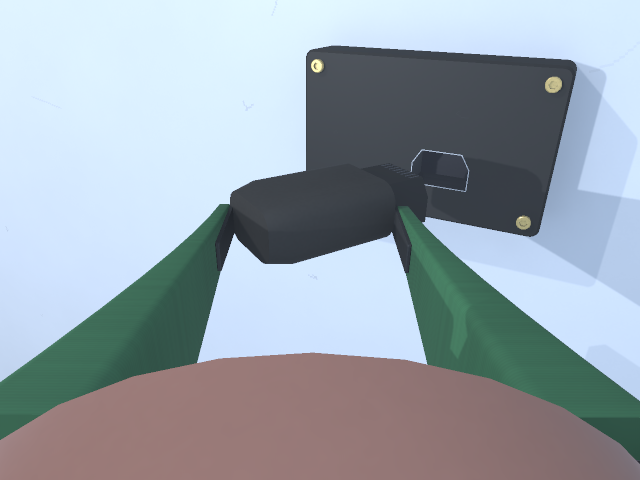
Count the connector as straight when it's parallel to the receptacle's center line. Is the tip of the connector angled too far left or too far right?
Too far right

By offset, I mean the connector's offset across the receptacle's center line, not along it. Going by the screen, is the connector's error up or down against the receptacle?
The error is up on the screen.
